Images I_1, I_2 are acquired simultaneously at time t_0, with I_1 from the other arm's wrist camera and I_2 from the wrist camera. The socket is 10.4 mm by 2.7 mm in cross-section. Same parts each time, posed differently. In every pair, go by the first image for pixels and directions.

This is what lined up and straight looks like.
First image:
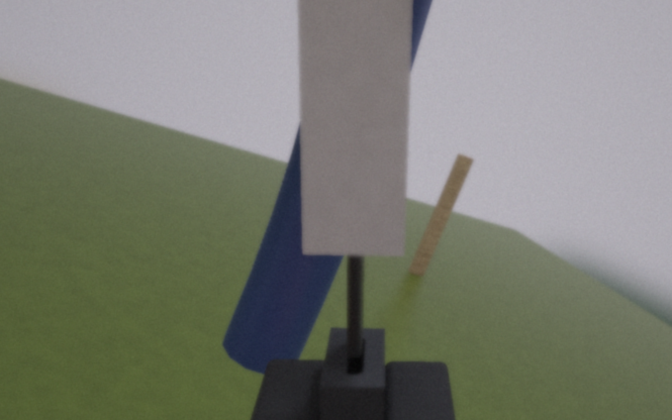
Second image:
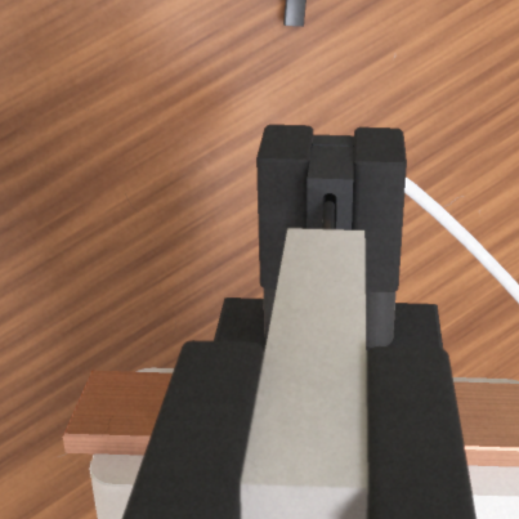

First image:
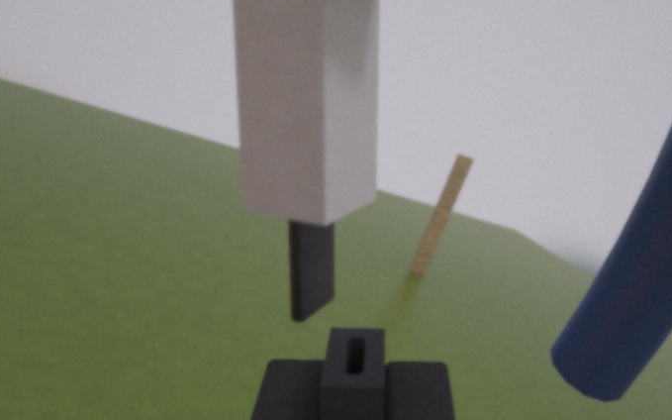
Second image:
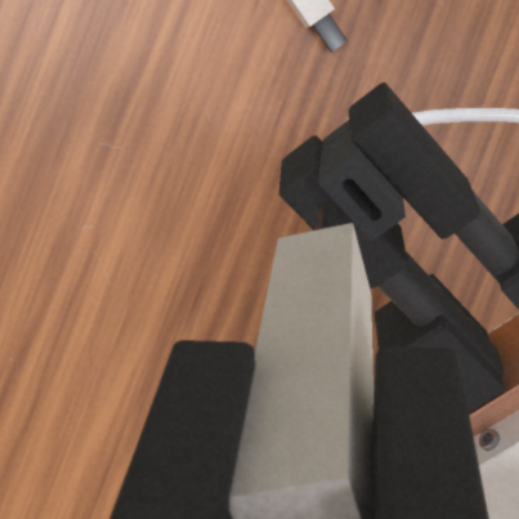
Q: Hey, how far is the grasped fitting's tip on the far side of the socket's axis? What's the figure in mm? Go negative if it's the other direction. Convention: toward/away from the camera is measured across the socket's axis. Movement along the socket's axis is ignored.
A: 2.8
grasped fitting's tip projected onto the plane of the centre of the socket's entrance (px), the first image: (314, 346)

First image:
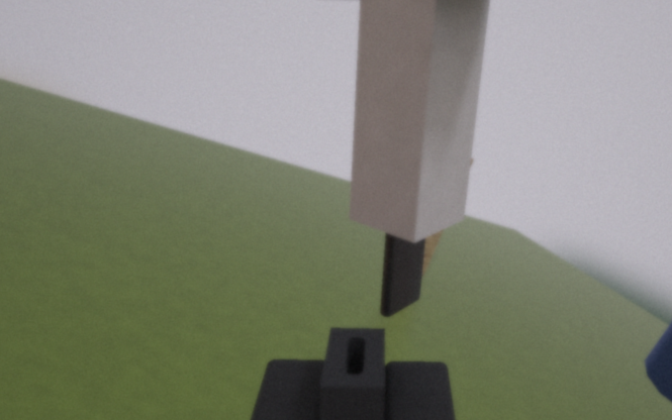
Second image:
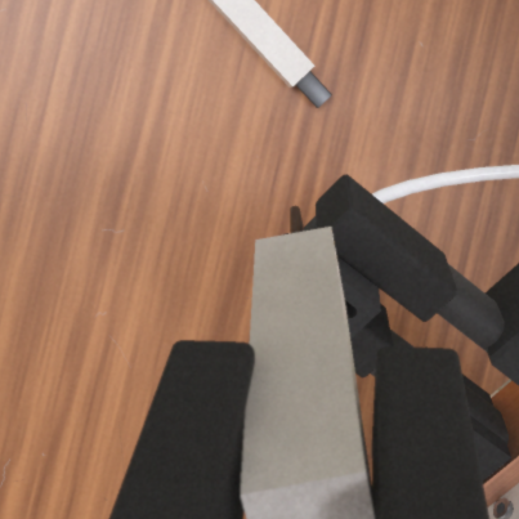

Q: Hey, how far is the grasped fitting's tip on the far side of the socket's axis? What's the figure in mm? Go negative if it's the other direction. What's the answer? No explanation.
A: 15.4
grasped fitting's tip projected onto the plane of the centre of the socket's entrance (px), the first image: (400, 307)

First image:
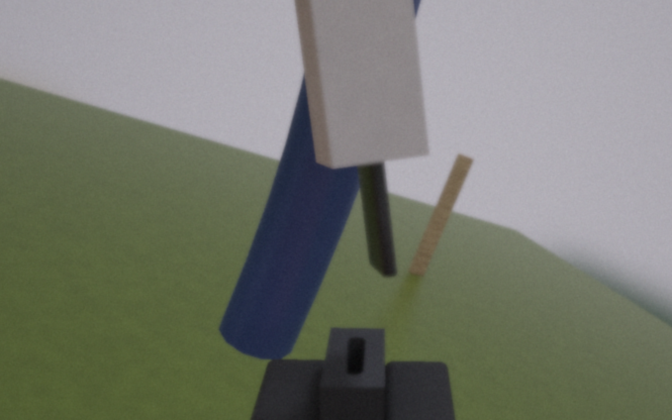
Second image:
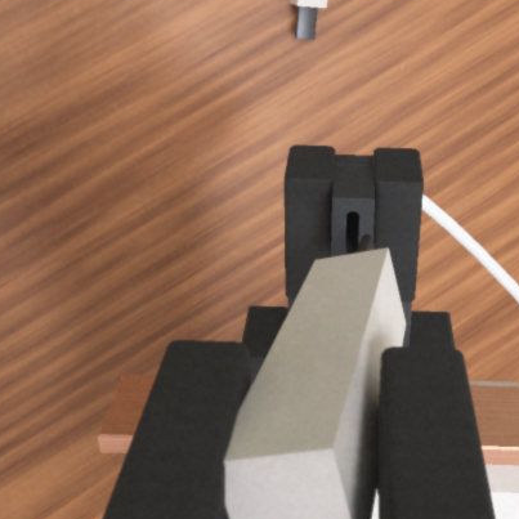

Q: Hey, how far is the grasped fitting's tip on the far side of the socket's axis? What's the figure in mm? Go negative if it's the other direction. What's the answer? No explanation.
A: 1.8
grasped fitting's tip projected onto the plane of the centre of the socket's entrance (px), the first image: (381, 348)
